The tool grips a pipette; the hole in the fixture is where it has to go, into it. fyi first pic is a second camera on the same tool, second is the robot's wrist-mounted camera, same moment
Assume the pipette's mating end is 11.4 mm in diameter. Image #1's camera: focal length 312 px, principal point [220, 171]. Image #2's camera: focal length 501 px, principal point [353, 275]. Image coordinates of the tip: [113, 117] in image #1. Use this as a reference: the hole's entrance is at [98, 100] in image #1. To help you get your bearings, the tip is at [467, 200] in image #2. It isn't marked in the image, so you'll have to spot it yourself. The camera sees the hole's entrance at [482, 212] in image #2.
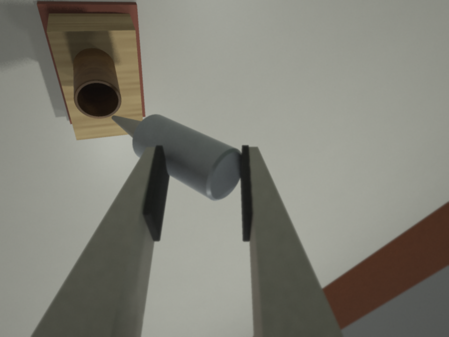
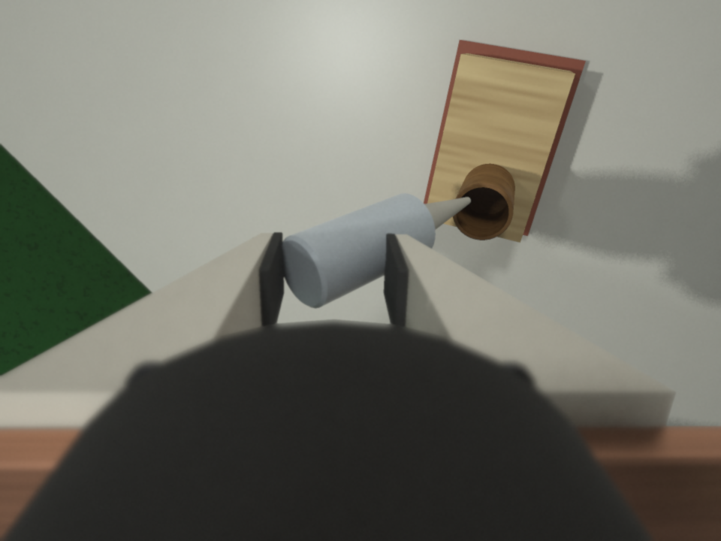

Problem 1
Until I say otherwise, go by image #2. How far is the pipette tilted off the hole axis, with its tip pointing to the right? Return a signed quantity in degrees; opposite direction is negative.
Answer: 29
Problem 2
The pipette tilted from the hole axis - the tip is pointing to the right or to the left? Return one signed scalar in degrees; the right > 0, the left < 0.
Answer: 29
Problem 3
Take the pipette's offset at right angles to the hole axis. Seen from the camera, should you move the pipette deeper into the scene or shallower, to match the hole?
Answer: Deeper
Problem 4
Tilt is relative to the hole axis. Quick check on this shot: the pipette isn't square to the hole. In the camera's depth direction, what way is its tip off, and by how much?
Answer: Toward the camera, 13°
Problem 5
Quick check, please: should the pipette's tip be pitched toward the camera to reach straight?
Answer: No
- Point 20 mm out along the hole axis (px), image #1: [101, 125]
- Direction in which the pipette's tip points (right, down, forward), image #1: [-0.76, -0.39, 0.53]
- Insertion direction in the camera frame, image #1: [-0.32, -0.69, 0.66]
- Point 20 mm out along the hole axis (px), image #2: [477, 230]
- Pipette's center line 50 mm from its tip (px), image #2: [357, 248]
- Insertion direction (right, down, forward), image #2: [0.30, -0.40, 0.87]
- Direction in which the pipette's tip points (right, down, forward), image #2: [0.75, -0.36, 0.56]
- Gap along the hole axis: 7 mm
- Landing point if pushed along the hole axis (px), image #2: [470, 194]
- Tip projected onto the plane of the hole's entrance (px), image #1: [112, 108]
